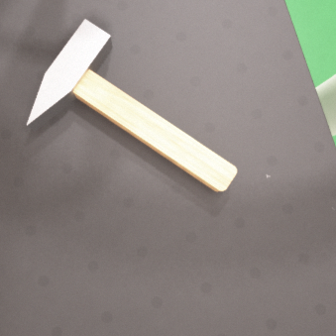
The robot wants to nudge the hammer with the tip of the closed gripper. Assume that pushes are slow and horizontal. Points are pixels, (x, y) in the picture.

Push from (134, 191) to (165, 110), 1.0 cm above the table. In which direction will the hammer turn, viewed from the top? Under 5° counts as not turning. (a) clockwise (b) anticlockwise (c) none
b
